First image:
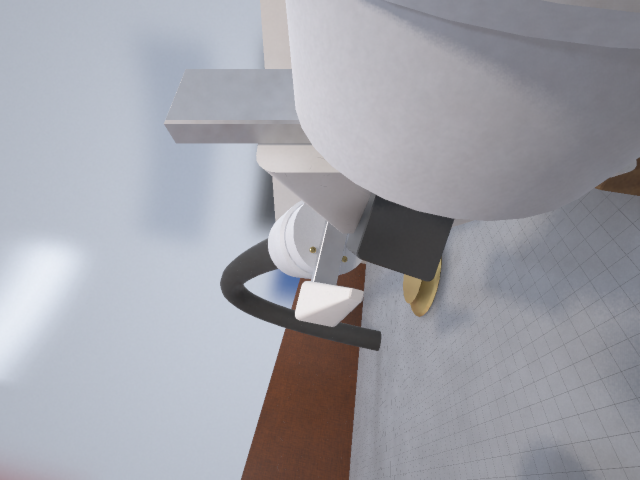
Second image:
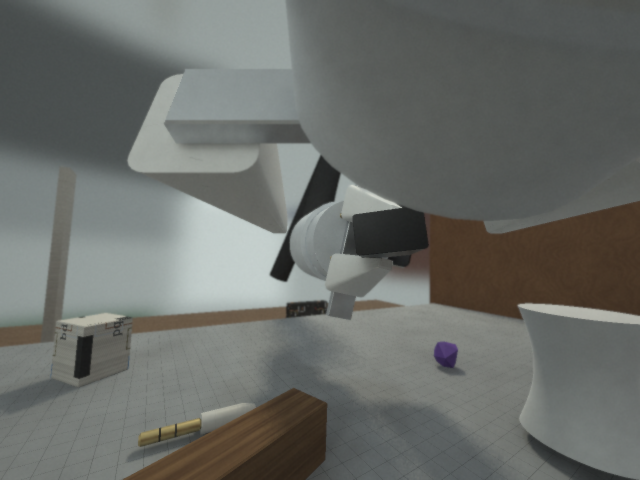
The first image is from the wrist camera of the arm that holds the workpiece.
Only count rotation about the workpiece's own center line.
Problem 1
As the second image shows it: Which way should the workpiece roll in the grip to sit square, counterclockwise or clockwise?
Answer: clockwise
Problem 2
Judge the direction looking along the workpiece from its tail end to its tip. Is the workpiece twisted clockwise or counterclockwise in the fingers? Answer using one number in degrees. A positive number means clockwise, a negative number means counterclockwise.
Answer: 18
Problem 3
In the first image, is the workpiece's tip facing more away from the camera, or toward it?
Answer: away
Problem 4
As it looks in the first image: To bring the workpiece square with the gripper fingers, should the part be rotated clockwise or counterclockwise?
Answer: counterclockwise
